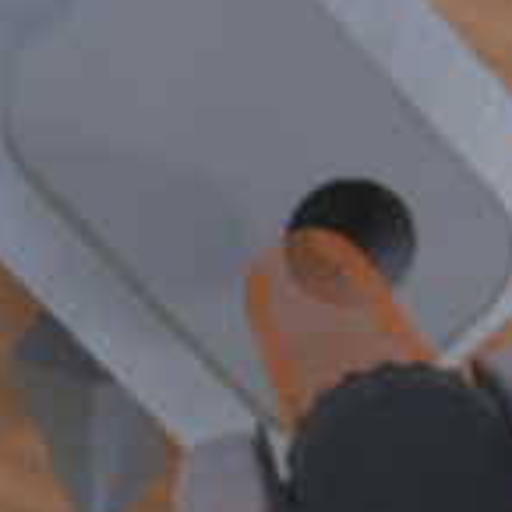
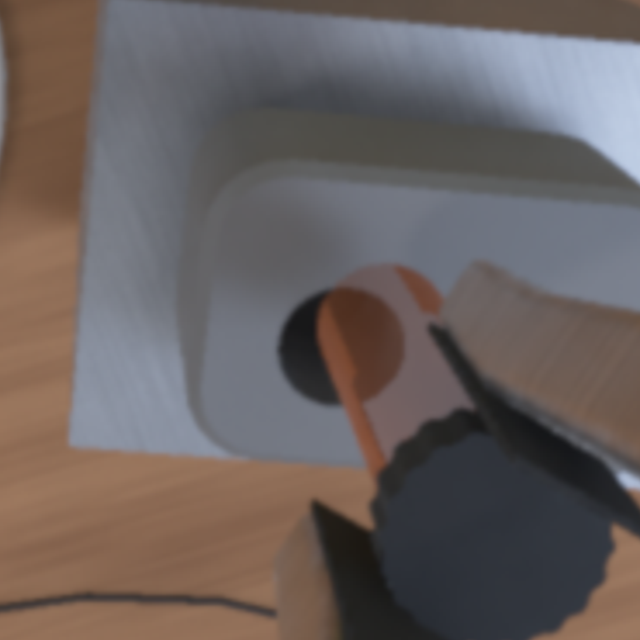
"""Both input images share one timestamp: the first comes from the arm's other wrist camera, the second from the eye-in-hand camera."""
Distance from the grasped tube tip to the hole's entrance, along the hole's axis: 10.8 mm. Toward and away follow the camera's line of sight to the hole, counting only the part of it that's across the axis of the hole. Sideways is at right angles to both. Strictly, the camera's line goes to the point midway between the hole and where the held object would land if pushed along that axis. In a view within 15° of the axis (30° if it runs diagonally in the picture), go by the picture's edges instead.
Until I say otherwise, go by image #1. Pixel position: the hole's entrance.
(350, 243)

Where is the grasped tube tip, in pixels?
(307, 292)

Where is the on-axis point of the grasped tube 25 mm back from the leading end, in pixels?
(343, 362)

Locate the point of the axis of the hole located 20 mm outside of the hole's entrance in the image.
(386, 278)

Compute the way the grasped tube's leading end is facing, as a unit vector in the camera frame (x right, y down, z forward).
[-0.02, -0.21, 0.98]

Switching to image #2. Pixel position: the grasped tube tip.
(381, 324)

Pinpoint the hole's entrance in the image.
(341, 347)

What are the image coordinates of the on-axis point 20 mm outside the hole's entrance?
(368, 413)

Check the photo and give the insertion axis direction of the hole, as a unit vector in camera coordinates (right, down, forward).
[-0.04, -0.27, 0.96]

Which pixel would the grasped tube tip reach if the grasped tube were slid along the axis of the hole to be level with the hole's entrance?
(366, 292)

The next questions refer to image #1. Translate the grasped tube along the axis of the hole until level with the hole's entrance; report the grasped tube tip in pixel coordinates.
(292, 272)

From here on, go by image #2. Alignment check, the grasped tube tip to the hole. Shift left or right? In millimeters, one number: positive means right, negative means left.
-5.6

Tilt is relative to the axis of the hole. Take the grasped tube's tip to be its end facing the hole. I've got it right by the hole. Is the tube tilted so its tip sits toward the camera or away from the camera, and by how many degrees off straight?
Tip away from the camera, 4°

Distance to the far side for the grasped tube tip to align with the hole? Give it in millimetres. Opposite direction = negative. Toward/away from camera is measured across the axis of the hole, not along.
+5.4

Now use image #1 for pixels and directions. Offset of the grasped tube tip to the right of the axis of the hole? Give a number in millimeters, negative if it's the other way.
-7.0
